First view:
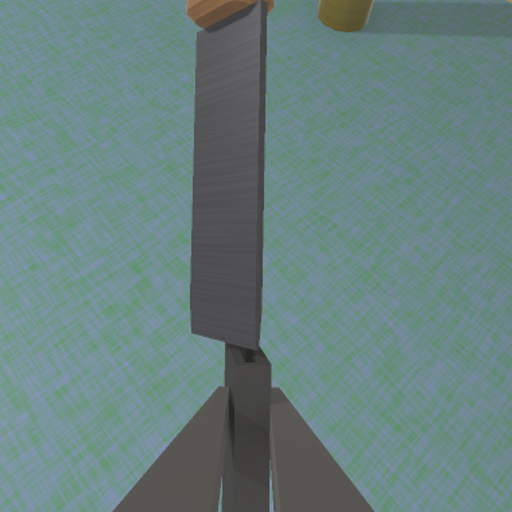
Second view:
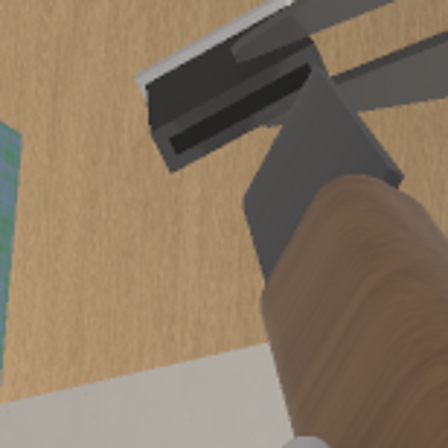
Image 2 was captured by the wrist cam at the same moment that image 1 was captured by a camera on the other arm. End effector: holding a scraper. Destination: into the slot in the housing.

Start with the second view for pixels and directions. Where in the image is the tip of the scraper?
[280, 133]
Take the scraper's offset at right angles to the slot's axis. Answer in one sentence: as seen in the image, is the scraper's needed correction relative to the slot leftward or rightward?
Its needed correction is leftward.
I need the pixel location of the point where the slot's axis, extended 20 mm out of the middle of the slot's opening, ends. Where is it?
[251, 135]
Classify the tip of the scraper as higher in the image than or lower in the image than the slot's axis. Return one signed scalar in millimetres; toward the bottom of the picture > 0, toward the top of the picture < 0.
3.2
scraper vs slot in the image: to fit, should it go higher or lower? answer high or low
high
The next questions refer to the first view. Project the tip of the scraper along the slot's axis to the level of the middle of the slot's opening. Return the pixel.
[222, 353]
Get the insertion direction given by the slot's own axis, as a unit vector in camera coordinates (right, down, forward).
[-0.02, 1.00, -0.05]
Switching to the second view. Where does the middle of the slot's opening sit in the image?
[241, 109]
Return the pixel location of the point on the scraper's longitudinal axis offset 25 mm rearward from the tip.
[297, 168]
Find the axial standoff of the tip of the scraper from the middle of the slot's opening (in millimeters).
2.8
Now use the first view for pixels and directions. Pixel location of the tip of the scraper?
[222, 340]
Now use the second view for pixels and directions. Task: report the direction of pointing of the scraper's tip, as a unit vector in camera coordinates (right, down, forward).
[0.01, -0.46, 0.89]
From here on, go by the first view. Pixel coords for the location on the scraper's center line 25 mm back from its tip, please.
[224, 230]
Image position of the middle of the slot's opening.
[245, 348]
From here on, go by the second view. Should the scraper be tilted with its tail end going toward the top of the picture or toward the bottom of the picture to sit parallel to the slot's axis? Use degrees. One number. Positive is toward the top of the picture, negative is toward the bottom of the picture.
0.0
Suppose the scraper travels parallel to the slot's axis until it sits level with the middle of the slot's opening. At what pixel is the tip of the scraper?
[279, 130]
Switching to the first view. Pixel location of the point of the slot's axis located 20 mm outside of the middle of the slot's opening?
[247, 263]
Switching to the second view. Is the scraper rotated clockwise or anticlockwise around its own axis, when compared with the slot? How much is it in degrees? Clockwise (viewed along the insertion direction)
35.0° anticlockwise
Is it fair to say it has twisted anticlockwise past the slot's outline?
Yes
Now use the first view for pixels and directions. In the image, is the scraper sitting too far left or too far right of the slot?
Left
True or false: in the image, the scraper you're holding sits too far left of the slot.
True
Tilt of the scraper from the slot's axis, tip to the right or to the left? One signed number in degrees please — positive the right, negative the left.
0.0
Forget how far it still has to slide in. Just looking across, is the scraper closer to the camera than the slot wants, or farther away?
closer
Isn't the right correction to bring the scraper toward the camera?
No
